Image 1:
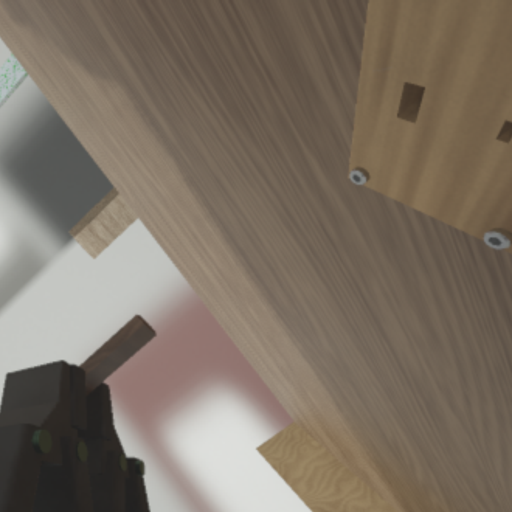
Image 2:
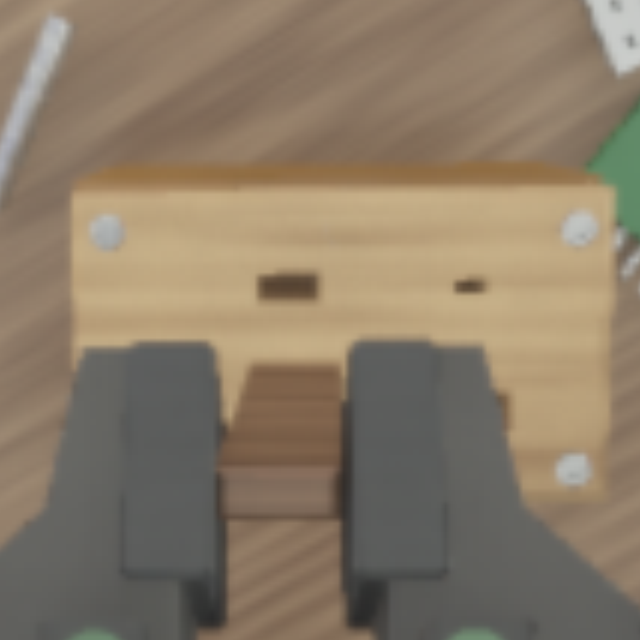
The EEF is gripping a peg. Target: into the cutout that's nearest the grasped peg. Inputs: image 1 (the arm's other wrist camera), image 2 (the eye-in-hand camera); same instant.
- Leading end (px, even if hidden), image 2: (295,379)
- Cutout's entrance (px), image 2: (289,288)
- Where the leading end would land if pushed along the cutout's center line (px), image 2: (290,287)
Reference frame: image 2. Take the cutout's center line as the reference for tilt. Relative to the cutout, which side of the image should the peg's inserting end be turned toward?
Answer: Left
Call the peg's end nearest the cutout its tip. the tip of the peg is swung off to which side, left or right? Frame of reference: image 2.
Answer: right
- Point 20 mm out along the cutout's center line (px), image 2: (290,307)
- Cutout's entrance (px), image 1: (410,103)
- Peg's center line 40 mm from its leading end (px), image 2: (278,491)
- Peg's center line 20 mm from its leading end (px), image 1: (91,373)
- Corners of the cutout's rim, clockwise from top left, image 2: (258,273), (320,273), (320,302), (258,303)
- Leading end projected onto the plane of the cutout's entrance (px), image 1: (409,102)
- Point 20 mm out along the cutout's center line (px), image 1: (326,174)
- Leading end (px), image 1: (148,323)
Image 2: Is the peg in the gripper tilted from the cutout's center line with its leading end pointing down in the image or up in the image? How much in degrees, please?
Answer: 0°
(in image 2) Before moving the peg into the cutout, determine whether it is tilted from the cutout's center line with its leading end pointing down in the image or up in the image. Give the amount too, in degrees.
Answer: 0°
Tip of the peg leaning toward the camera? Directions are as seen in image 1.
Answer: Yes
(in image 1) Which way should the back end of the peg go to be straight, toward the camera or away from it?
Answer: Toward the camera, by 2°.
